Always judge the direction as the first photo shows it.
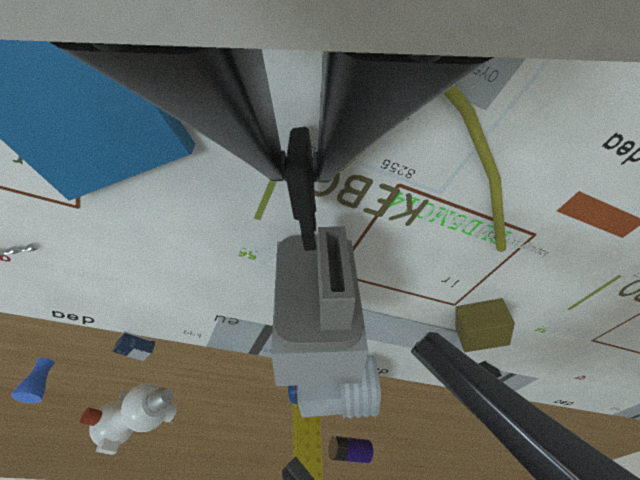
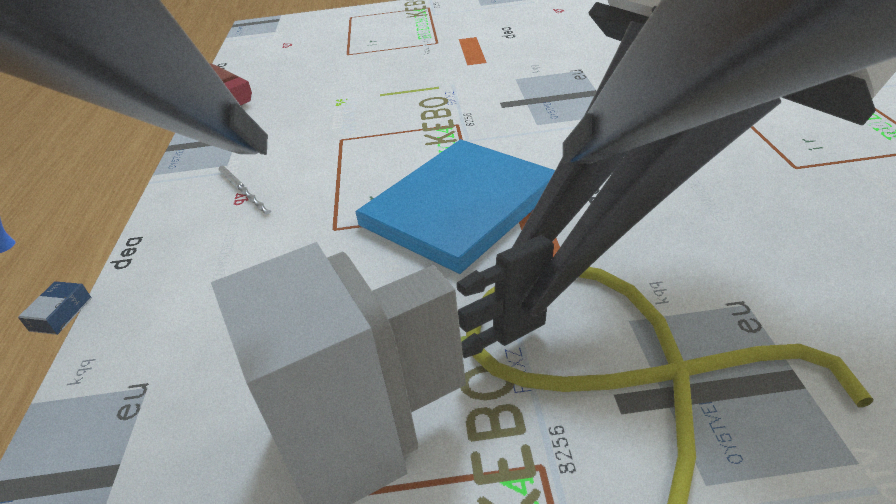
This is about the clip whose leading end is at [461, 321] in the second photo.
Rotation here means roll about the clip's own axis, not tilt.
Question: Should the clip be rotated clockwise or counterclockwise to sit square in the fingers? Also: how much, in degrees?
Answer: 0°
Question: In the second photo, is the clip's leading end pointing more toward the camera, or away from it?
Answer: toward
